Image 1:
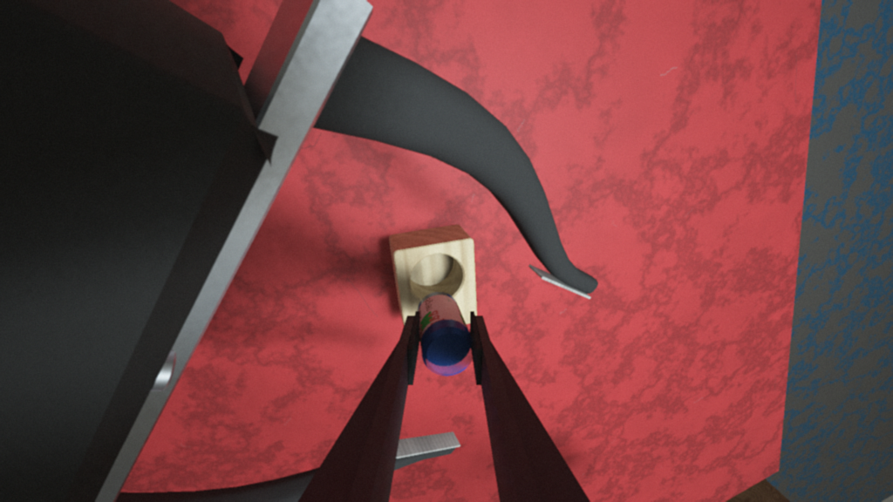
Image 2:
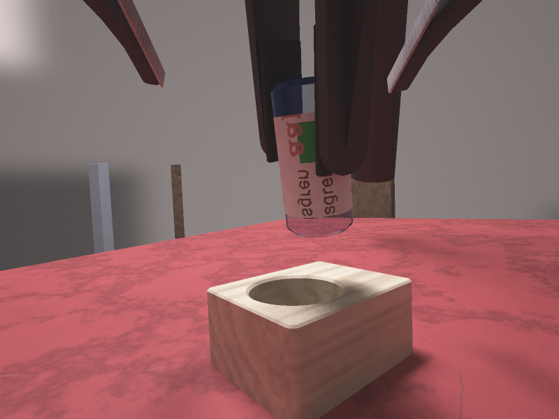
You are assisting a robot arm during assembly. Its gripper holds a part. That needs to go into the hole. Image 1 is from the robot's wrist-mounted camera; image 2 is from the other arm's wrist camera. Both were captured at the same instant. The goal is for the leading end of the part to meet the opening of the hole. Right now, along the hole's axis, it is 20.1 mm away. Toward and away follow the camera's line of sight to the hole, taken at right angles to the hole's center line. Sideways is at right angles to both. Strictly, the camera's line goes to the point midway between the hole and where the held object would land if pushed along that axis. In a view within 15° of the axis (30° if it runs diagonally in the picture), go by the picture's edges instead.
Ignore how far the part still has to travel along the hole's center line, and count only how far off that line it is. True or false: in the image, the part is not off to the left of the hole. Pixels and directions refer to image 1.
False
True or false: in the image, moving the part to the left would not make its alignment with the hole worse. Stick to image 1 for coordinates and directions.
False
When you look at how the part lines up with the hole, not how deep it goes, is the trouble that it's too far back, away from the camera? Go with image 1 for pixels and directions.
Yes
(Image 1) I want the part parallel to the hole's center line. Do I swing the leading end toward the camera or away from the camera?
Toward
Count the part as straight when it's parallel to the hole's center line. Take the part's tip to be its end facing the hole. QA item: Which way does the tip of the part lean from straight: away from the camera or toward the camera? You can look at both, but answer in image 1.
The tip leans 12° away from the camera.
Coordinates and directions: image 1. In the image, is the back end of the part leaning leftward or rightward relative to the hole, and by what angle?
Leftward, 3°
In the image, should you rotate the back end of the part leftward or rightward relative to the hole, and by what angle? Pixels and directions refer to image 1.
Rightward, 3°
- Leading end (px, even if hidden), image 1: [437, 310]
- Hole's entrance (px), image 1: [437, 279]
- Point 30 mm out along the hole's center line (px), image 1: [450, 306]
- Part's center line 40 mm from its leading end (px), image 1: [447, 345]
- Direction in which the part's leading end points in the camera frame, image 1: [-0.12, -0.22, 0.97]
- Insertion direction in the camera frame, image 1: [-0.25, -0.38, 0.89]
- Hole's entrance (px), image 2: [295, 288]
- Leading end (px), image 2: [319, 228]
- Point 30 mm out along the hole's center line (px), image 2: [292, 200]
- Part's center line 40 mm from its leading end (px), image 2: [308, 106]
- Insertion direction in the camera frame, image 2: [0.04, 1.00, 0.06]
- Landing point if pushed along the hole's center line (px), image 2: [321, 286]
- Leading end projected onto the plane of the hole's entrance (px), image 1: [430, 292]
